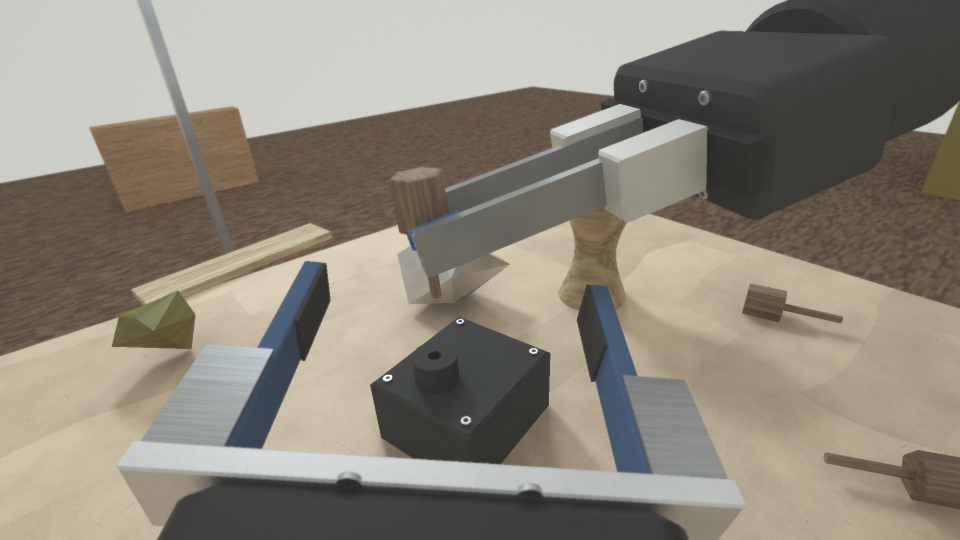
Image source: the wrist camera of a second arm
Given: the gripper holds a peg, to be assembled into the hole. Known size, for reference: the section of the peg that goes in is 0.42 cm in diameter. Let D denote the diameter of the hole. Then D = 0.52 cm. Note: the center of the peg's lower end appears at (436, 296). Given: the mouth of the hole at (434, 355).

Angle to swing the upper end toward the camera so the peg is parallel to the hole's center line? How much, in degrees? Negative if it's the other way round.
3
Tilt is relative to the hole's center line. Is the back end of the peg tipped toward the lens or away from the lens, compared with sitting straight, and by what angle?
Away from the lens, 3°
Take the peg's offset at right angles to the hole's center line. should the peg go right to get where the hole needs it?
no
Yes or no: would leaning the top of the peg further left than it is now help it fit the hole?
no
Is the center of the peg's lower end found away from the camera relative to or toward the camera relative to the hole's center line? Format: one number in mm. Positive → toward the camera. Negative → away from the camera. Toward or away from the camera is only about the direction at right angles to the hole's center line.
-1
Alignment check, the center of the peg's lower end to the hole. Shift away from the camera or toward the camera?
toward
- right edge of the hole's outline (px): (440, 354)
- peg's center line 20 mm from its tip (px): (428, 248)
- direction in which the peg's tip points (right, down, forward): [0.10, 0.89, 0.45]
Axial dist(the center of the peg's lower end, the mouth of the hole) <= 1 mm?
no
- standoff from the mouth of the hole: 27 mm
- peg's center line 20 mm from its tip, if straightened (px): (431, 249)
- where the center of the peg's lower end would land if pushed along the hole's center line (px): (442, 352)
